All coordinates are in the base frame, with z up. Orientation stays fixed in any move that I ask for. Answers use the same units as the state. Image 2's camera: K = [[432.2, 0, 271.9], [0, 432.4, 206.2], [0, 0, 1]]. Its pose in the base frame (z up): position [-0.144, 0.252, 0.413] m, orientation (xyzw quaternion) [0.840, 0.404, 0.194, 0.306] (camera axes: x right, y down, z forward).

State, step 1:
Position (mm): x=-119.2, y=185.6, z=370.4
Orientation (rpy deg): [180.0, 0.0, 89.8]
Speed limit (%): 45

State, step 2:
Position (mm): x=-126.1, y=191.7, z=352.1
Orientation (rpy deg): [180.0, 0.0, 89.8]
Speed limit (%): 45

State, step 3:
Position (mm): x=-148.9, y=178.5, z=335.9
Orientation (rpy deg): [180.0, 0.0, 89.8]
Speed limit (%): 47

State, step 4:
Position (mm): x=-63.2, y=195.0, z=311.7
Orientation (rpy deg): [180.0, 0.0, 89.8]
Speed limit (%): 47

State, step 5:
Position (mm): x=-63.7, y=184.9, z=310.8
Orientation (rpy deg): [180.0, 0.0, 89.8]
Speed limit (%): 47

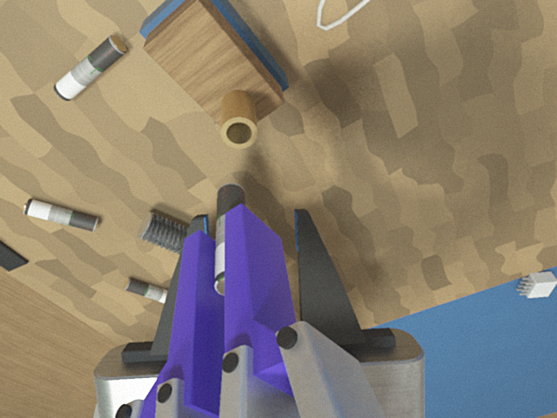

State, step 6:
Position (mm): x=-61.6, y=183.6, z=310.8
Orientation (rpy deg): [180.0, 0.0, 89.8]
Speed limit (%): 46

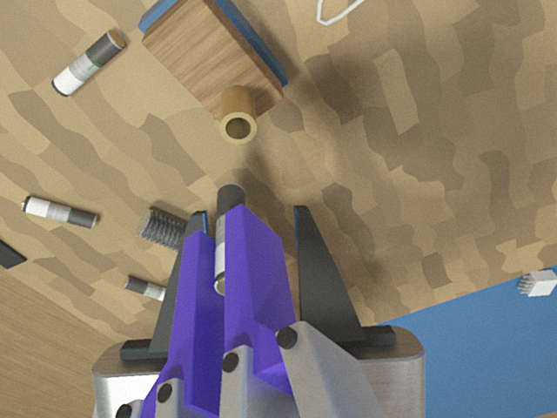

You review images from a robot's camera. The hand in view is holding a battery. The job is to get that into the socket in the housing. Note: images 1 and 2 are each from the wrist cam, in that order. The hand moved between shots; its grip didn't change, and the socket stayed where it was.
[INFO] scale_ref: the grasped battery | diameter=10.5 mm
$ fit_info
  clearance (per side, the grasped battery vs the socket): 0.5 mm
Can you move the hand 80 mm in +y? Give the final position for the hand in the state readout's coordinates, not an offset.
x=-61.6, y=263.6, z=310.8
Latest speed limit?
46%
